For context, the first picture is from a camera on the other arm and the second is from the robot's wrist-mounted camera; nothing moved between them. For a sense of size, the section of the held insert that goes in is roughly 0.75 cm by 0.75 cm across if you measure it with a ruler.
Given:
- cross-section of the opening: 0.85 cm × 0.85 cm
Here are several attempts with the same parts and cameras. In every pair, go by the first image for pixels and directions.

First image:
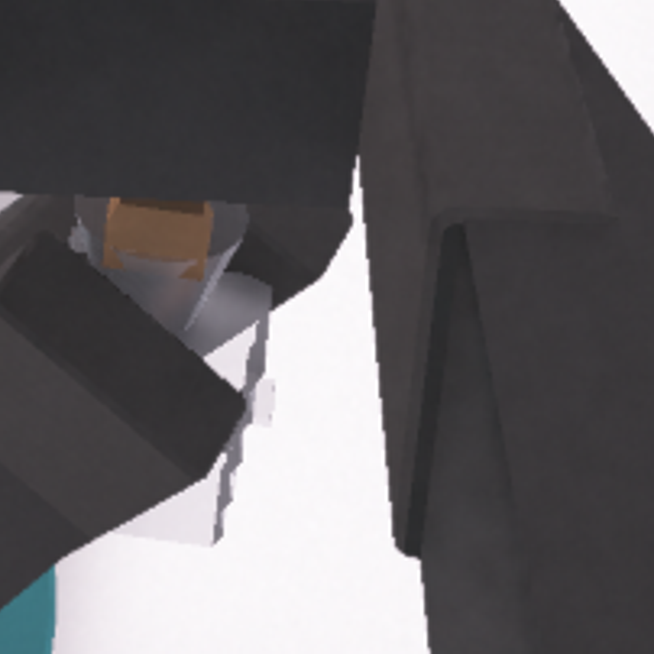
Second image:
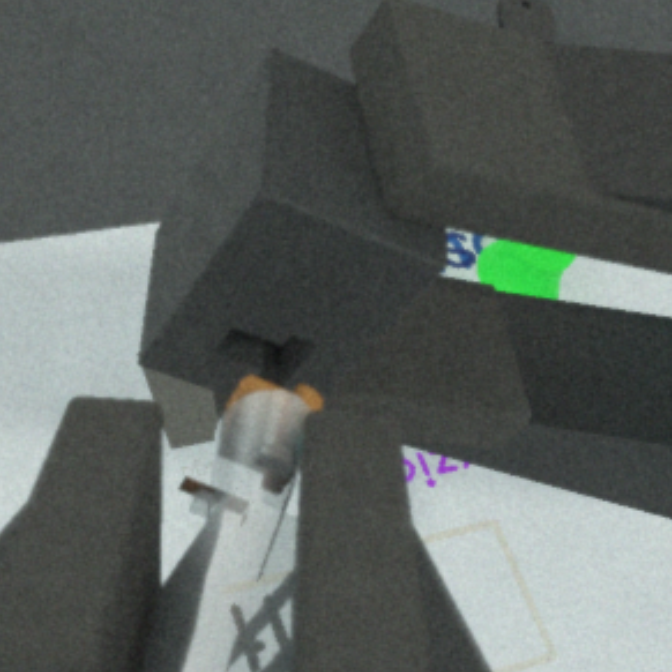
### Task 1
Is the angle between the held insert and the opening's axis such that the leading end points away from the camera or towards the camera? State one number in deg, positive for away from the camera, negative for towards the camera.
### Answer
-9

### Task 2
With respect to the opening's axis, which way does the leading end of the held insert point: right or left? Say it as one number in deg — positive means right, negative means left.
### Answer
3

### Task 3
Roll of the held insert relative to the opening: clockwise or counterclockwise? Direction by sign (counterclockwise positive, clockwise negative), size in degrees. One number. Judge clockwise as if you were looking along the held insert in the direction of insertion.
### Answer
4
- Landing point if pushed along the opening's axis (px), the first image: (168, 100)
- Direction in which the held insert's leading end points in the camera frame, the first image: [0.07, -0.63, -0.78]

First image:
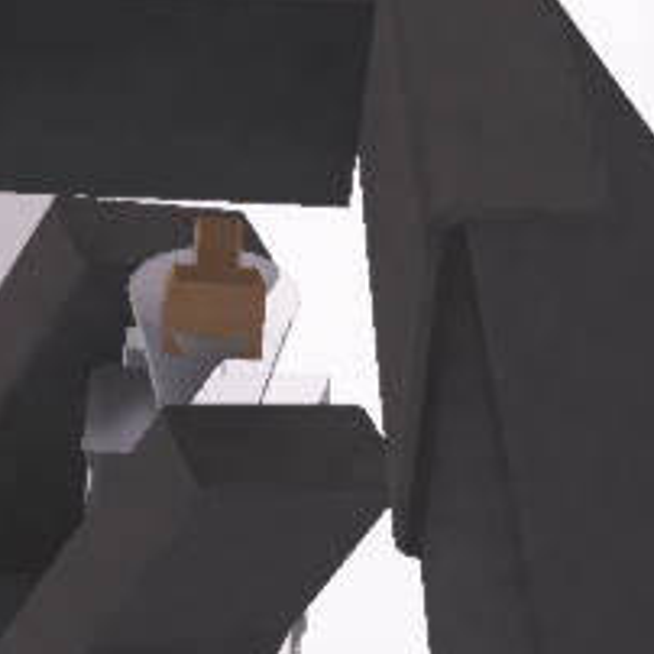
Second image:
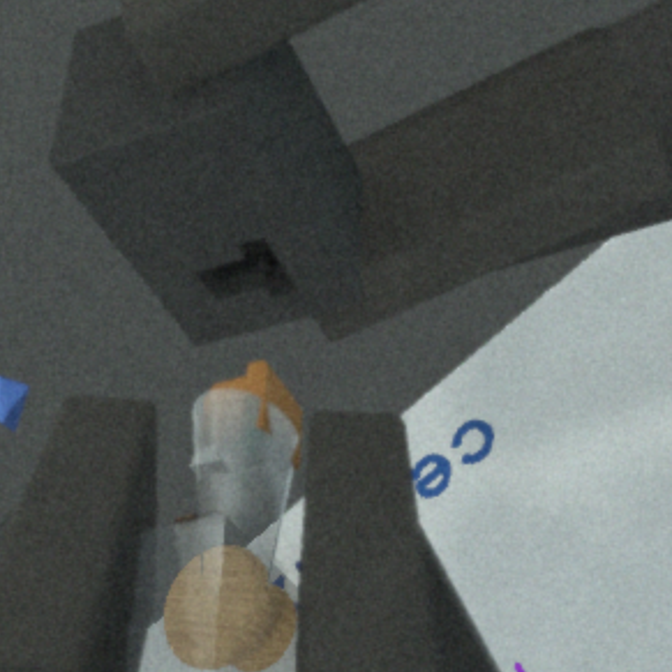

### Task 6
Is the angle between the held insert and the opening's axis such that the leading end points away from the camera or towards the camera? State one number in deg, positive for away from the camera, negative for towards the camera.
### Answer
0

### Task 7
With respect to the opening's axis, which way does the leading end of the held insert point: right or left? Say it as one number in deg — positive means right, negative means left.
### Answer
0

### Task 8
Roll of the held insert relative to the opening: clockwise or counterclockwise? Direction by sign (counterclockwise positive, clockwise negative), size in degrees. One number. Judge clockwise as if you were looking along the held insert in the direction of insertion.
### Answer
1
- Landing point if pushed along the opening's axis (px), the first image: (224, 120)
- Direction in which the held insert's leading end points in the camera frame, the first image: [0.02, -0.75, -0.66]
